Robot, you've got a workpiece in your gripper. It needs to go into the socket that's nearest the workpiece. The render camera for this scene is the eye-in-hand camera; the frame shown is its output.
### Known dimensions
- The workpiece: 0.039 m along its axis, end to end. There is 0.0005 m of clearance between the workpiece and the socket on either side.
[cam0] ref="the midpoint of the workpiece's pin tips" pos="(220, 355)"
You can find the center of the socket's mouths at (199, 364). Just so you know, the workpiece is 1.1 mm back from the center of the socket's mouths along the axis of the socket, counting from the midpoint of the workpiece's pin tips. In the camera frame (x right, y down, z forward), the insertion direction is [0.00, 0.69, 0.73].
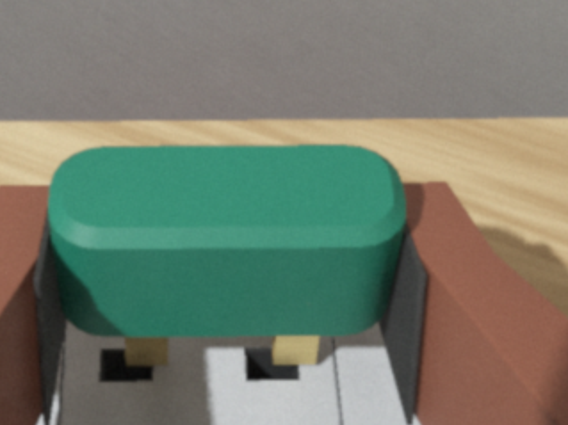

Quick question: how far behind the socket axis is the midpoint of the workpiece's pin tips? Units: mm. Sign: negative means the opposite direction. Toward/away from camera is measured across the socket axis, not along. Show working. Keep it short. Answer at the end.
Leading end at (220, 355), socket at (199, 364)
Gap along the axis ≈ 1.1 mm
Pushed straight in, it lands at (220, 359)
Its miss has a component of 5.4 px away from the viewer
Scale that way ≈ 5.66 px/mm
Offset = 5.4 / 5.66 = 1.0 mm
=> +1.0
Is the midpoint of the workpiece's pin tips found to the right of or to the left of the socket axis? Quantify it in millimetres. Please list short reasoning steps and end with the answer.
Leading end at (220, 355), socket at (199, 364)
Gap along the axis ≈ 1.1 mm
Pushed straight in, it lands at (220, 359)
Its miss has a component of 21.0 px to the right
Scale that way ≈ 6.59 px/mm
Offset = 21.0 / 6.59 = 3.2 mm
=> right, 3.2 mm
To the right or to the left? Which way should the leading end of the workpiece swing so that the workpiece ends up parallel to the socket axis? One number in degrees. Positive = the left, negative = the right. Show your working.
Leading end at (220, 355)
30 mm back along its center line: (225, 231)
If it were straight, that would be at (224, 231)
The difference has a component of 0.2 px to the right
At about 7.51 px/mm, that's 0.2 / 7.51 = 0.0 mm
Its upper end leans asin(0.0 / 30) = 0° that way
=> 0
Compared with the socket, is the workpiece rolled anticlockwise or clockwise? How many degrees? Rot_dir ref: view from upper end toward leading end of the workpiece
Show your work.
Across its leading end, its midline runs from (126, 356) to (313, 355)
Matched to the socket, that would run from (126, 356) to (313, 355)
So it's rolled about 0°
=> 0°
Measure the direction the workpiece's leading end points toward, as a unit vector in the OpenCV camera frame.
[0.00, 0.69, 0.73]
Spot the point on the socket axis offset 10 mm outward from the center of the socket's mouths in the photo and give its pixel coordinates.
(199, 327)
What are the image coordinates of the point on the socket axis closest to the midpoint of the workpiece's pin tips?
(199, 360)
